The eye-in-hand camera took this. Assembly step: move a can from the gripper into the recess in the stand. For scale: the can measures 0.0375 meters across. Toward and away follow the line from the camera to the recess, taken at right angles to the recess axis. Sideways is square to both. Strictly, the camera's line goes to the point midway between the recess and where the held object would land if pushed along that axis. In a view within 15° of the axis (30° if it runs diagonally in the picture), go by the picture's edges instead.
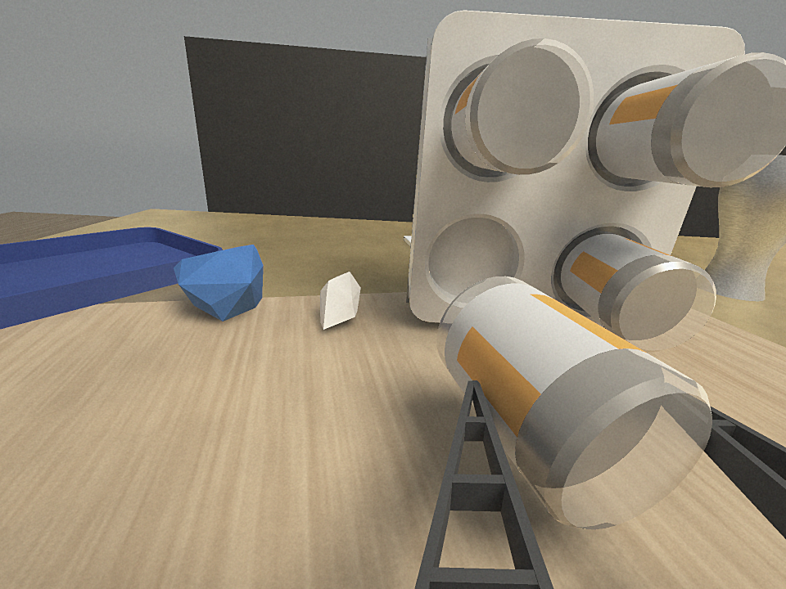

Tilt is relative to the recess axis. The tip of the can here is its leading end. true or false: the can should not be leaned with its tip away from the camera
false
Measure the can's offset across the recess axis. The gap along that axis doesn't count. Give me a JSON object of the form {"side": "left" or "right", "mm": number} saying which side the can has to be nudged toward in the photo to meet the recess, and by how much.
{"side": "right", "mm": 7.5}
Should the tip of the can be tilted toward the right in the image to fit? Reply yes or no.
yes
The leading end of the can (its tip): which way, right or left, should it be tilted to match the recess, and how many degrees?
Right, 14°
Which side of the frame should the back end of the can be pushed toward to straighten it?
Left
